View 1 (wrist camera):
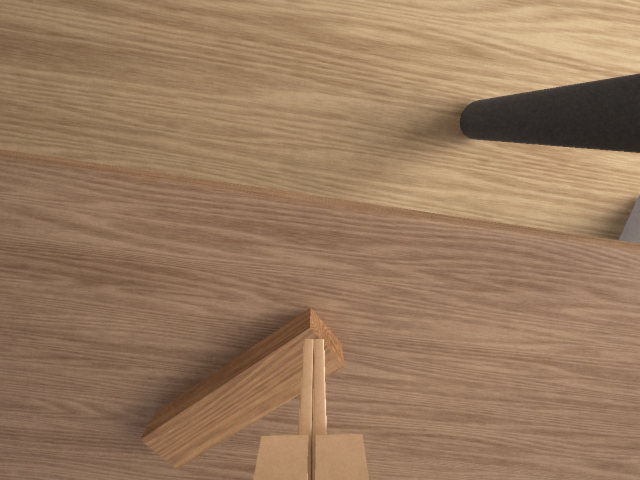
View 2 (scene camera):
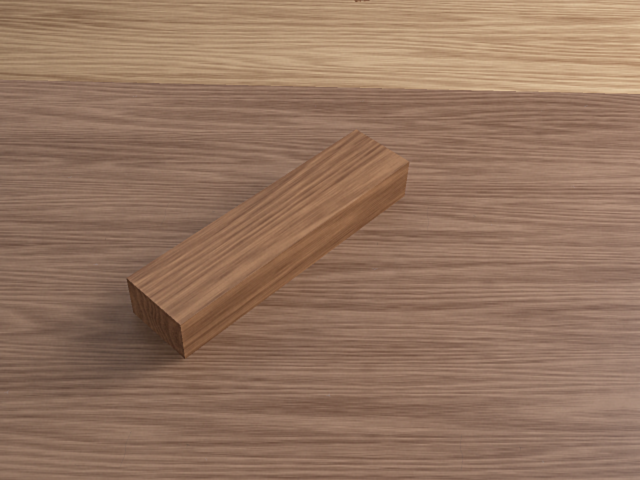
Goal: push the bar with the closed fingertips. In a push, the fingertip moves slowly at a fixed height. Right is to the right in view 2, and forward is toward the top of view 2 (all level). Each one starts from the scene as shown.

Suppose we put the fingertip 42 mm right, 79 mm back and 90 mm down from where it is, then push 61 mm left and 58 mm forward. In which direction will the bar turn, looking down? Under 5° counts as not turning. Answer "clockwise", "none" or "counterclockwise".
counterclockwise

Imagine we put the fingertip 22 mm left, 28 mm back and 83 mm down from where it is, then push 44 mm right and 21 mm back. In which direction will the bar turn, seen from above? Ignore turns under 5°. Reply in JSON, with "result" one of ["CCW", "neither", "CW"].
{"result": "CW"}

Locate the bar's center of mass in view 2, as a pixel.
(278, 233)
